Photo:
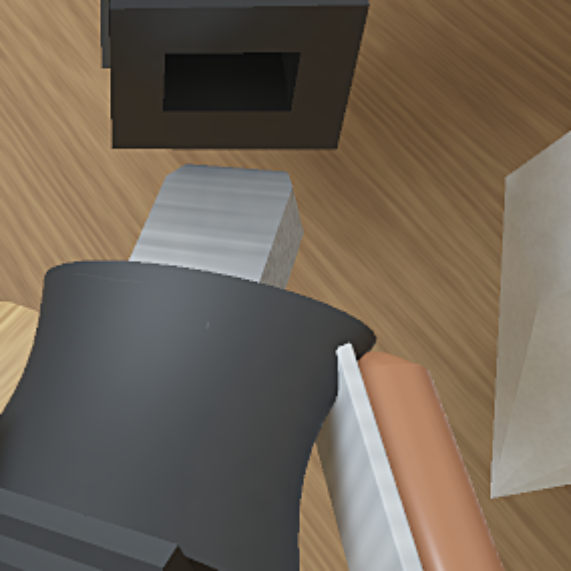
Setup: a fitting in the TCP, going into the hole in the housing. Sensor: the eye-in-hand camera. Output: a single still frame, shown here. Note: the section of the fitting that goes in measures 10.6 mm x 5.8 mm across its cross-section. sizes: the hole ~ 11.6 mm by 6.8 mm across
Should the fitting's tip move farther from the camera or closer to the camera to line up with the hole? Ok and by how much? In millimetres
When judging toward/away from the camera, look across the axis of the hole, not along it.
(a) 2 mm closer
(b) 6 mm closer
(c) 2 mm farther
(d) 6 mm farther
a
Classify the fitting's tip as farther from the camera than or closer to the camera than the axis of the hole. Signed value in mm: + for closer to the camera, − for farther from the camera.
-2
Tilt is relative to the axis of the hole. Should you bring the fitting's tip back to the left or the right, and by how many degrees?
The left, 20.2°
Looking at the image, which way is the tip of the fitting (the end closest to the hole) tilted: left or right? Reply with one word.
right
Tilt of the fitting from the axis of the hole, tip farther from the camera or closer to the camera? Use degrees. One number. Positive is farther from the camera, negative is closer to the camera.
-4.5
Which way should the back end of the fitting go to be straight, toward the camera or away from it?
Toward the camera, by 4.5°.
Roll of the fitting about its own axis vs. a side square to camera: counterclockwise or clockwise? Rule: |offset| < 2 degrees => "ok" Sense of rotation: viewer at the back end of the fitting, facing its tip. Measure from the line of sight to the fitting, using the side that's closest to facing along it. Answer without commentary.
Counterclockwise
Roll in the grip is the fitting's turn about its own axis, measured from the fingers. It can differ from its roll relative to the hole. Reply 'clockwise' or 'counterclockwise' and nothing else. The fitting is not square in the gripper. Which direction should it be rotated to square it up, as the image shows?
clockwise
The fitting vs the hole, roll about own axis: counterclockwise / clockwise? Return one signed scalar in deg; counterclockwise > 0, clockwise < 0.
15.9
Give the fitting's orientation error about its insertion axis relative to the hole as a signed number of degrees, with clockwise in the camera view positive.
-15.9°
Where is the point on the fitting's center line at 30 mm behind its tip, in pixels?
(113, 517)
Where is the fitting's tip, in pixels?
(241, 186)
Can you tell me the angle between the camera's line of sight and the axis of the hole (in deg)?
39.8 degrees
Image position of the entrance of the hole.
(229, 83)
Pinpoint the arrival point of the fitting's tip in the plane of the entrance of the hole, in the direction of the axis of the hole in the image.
(233, 102)
